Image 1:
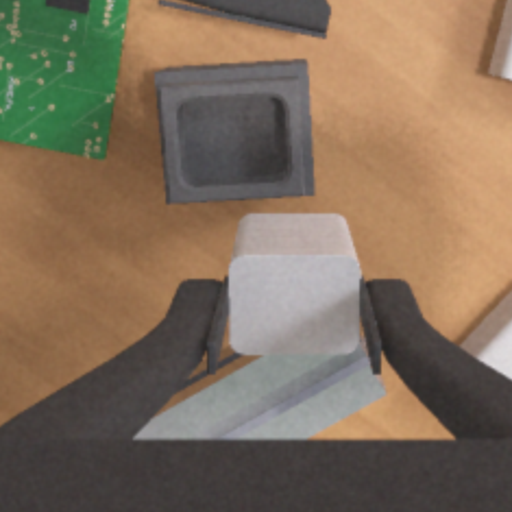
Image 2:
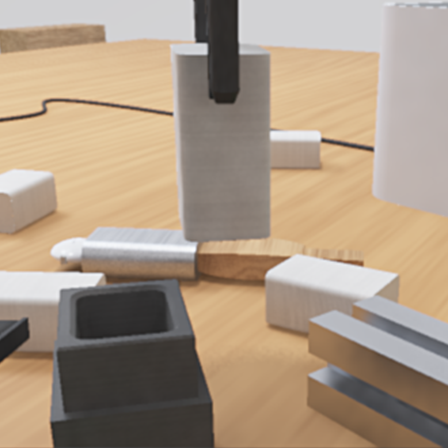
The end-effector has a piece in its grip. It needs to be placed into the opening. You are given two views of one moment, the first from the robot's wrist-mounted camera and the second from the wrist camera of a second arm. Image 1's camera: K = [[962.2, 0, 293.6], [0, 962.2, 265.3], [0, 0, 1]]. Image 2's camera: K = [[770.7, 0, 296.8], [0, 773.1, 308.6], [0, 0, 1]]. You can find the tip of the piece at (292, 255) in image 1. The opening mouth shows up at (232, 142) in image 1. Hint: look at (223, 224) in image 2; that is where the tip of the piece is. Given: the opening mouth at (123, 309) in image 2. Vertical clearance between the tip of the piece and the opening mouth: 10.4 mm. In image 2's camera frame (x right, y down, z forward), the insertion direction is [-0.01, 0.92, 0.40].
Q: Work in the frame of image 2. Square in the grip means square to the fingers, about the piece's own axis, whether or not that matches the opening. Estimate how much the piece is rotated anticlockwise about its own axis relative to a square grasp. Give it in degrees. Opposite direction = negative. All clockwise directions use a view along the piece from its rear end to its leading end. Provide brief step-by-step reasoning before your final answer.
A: Across its leading end, its midline runs from (181, 226) to (264, 222)
Square in the fingers, that would run from (181, 226) to (264, 222)
So it's rolled about 0°
Answer: 0
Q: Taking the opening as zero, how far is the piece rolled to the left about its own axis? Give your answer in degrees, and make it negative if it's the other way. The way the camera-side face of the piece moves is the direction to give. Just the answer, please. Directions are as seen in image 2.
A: 3
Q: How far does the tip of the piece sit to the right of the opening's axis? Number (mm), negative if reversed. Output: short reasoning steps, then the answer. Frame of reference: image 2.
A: Leading end at (223, 224), opening at (123, 309)
Gap along the axis ≈ 10.4 mm
Pushed straight in, it lands at (224, 280)
Its miss has a component of 102.9 px to the right
Scale that way ≈ 5.89 px/mm
Offset = 102.9 / 5.89 = 17.5 mm
Answer: 17.5
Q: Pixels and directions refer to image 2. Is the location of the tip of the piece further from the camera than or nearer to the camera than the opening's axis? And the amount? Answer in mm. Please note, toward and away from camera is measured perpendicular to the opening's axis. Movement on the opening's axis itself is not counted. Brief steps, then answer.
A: Leading end at (223, 224), opening at (123, 309)
Gap along the axis ≈ 10.4 mm
Pushed straight in, it lands at (224, 280)
Its miss has a component of 24.8 px further from the camera
Scale that way ≈ 2.23 px/mm
Offset = 24.8 / 2.23 = 11.1 mm
Answer: 11.1 mm further
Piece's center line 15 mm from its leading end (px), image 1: (293, 279)
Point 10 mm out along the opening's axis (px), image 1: (229, 150)
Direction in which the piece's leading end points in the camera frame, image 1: [-0.01, -0.25, 0.97]
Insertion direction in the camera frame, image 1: [0.00, -0.25, 0.97]
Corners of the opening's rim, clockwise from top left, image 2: (75, 292), (164, 284), (176, 329), (74, 339)
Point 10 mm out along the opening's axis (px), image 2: (118, 251)
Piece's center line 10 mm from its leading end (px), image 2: (221, 167)
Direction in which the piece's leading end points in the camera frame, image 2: [-0.01, 0.92, 0.40]
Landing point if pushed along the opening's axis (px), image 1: (292, 241)
